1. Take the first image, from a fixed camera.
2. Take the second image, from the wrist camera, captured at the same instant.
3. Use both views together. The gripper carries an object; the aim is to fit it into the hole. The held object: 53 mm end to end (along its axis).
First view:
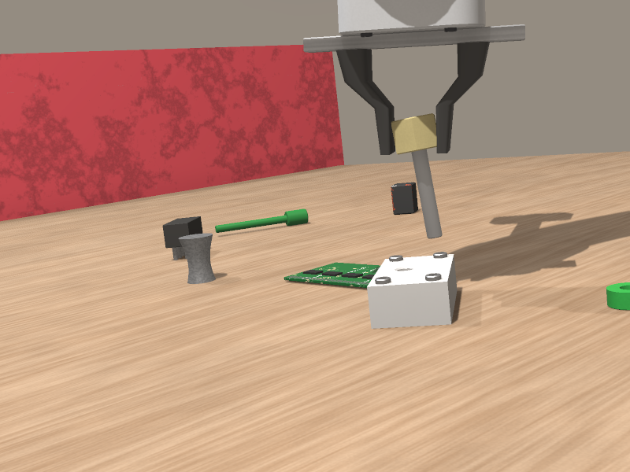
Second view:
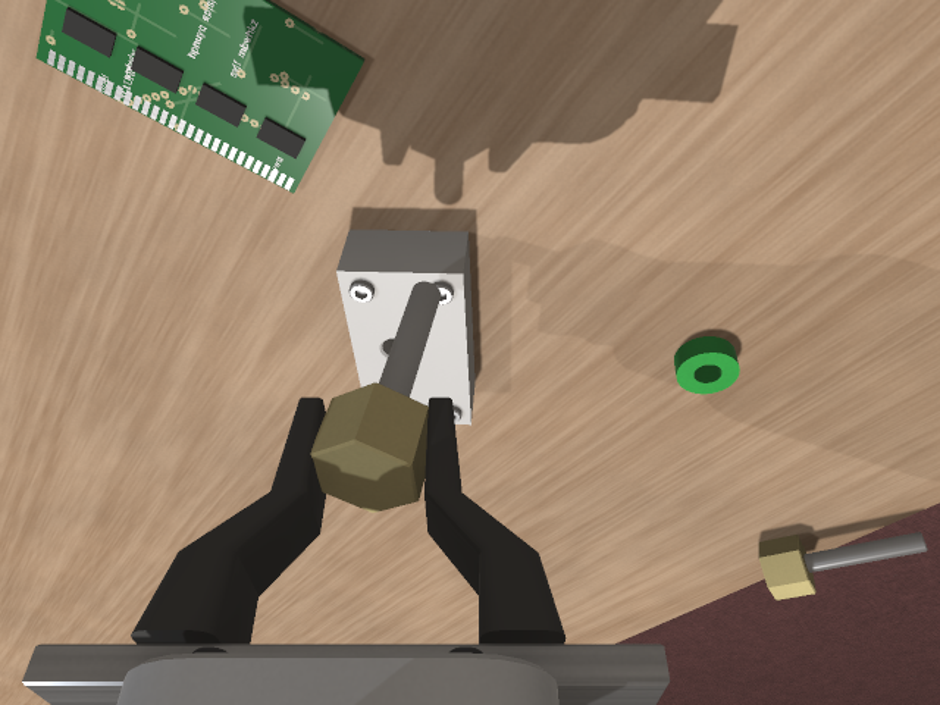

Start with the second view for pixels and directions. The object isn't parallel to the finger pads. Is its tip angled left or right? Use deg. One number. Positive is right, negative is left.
10
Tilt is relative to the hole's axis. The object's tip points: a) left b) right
b
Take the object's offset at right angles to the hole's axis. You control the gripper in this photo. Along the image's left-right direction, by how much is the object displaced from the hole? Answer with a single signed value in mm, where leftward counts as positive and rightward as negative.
-4.9 mm
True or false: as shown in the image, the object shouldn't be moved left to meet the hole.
False
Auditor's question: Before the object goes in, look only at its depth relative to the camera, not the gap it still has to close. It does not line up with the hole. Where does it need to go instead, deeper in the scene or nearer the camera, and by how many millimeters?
Deeper in the scene, 29.0 mm
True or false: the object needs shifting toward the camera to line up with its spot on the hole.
False
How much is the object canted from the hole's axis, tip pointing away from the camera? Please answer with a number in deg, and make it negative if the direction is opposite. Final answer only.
1
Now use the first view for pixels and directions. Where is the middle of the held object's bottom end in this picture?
(435, 237)
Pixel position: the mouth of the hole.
(404, 268)
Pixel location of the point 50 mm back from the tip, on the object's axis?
(414, 124)
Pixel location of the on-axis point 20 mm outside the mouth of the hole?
(400, 220)
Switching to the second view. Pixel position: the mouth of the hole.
(395, 349)
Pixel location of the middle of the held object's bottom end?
(426, 291)
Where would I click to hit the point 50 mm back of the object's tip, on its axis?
(368, 466)
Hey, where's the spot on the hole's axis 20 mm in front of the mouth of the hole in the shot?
(383, 408)
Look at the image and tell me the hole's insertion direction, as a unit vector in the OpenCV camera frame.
[0.07, -0.73, 0.68]
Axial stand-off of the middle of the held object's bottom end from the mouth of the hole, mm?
7.8 mm
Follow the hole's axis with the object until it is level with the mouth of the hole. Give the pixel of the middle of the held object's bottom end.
(430, 269)
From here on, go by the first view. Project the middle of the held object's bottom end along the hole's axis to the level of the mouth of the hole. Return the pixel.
(436, 254)
